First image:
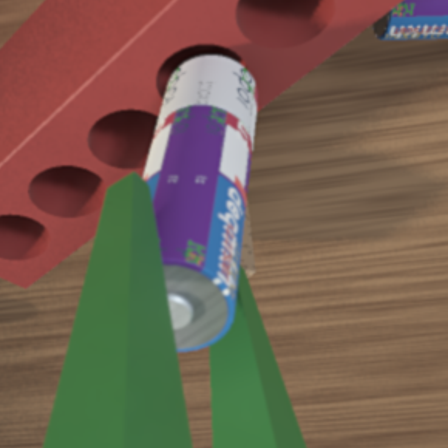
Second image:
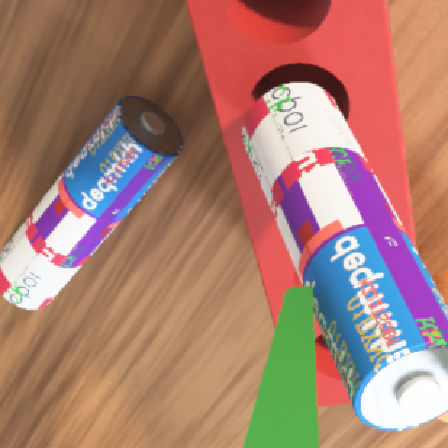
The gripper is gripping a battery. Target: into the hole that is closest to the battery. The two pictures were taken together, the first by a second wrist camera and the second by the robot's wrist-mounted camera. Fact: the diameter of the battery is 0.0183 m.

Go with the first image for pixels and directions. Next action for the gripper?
Tilt the battery's back end 8° right and 15° away from the camera, pivoting on its tip. Move the battery 1.7 mm left and 0.8 mm towards the camera. Then slide it straight in.
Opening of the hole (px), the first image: (201, 80)
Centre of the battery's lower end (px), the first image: (211, 96)
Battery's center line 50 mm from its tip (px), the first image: (183, 247)
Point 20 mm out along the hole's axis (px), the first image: (208, 151)
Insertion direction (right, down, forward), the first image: [0.02, -0.80, 0.60]
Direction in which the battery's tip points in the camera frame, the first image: [0.20, -0.62, 0.76]
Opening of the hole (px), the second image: (299, 108)
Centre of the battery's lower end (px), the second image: (290, 125)
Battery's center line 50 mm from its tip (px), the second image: (381, 315)
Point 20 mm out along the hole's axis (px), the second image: (297, 173)
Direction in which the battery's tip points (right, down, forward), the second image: [-0.26, -0.71, 0.66]
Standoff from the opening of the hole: 4.2 mm
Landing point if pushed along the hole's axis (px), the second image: (290, 112)
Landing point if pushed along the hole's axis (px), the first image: (210, 82)

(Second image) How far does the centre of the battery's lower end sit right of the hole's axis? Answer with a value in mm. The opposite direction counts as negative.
-1.6

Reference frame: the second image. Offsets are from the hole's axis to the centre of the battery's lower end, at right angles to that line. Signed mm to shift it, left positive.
-1.6 mm
